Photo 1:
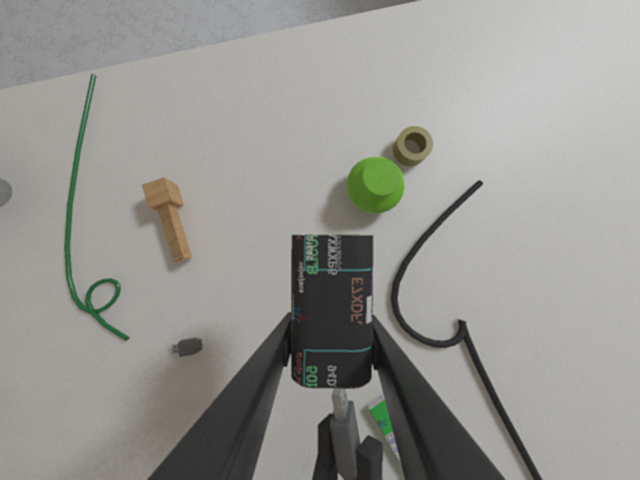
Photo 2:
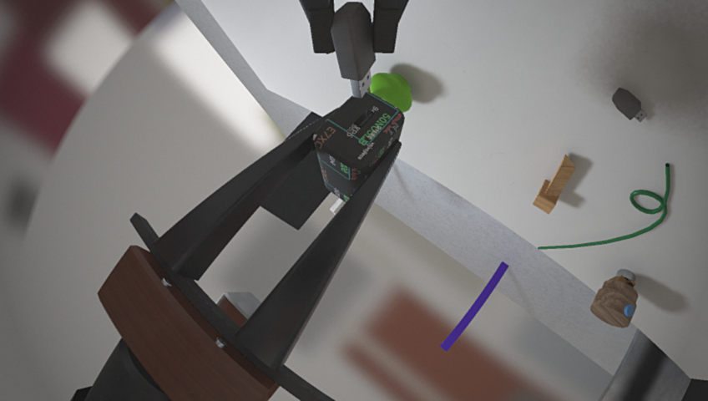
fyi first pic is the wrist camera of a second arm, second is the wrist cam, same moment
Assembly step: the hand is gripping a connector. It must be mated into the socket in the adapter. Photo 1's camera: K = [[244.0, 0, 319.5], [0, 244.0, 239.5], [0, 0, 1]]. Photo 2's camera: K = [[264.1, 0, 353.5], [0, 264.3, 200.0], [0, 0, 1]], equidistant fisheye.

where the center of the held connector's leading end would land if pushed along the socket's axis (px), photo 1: [338, 353]
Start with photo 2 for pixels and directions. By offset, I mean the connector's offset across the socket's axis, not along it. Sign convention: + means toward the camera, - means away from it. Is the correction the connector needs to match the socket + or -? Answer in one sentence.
The correction is +.
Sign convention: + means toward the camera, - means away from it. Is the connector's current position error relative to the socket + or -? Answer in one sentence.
The error is -.
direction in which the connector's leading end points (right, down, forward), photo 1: [-0.17, -0.99, -0.02]
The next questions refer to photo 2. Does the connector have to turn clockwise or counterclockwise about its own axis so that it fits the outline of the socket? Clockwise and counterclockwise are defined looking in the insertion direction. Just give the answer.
clockwise
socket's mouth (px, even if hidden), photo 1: [331, 355]
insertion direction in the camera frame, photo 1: [0.01, -1.00, -0.03]
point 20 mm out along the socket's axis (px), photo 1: [330, 397]
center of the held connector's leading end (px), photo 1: [338, 387]
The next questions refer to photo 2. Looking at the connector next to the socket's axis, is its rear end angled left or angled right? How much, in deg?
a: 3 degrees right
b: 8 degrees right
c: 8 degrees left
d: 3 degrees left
c
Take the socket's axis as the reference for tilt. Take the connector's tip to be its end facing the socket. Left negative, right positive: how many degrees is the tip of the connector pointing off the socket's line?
8°
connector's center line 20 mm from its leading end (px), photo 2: [356, 53]
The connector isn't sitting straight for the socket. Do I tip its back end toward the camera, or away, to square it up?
Toward
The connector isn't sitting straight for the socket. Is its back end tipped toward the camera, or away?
Away
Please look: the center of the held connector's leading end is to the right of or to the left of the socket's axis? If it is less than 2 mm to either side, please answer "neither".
neither
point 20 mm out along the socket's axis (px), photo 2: [365, 91]
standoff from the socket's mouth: 16.6 mm
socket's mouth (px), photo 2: [364, 118]
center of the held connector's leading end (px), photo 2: [362, 89]
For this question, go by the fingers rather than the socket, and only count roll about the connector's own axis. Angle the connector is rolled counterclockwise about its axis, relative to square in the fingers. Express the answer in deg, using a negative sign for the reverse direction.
-25
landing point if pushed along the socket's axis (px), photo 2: [361, 111]
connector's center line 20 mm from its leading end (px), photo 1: [344, 427]
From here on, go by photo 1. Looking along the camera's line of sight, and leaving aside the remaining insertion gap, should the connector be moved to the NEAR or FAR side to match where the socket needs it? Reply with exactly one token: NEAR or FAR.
NEAR
